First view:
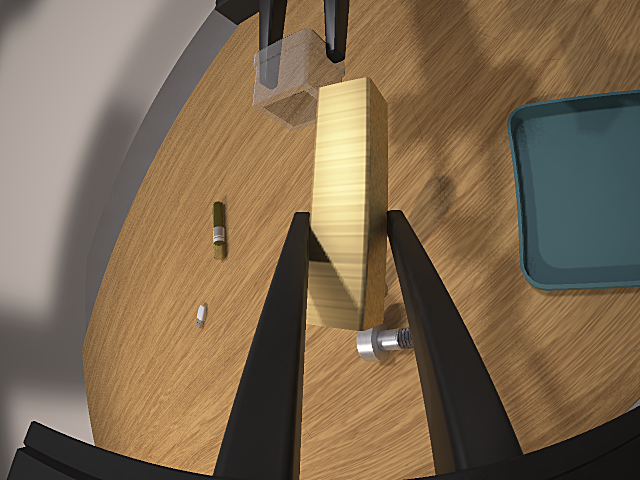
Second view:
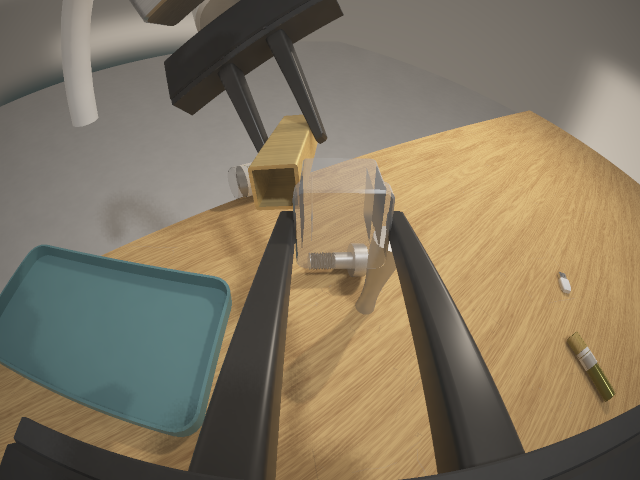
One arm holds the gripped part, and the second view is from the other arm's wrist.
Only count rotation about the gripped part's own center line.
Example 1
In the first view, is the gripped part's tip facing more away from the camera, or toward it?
Away
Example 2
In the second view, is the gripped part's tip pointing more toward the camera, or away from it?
Toward
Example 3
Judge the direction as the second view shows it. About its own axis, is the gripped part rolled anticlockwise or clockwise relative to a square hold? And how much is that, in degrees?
Clockwise, 27°
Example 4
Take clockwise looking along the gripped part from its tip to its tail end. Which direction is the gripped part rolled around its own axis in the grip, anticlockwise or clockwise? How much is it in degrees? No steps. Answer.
Clockwise, 27°
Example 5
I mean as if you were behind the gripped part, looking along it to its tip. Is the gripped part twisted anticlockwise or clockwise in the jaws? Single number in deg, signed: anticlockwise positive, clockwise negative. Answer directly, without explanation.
27
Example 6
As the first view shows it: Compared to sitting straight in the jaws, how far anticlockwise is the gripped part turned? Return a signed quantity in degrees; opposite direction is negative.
27
